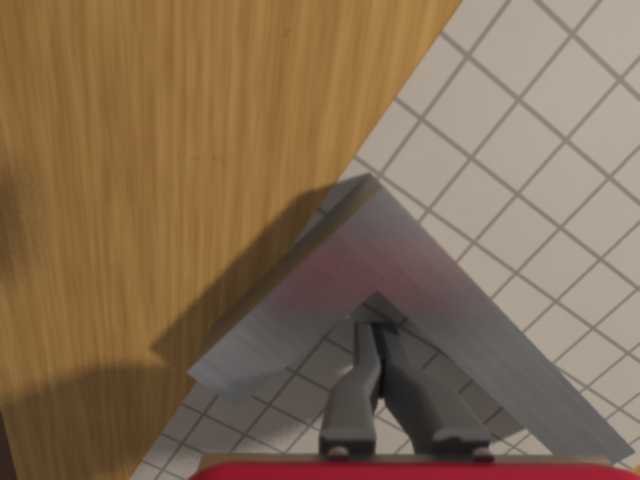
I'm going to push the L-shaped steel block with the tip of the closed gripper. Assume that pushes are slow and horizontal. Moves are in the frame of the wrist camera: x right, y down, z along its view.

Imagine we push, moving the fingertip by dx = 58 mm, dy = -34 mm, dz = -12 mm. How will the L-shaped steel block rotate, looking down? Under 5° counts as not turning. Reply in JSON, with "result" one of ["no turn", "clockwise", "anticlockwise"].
{"result": "no turn"}
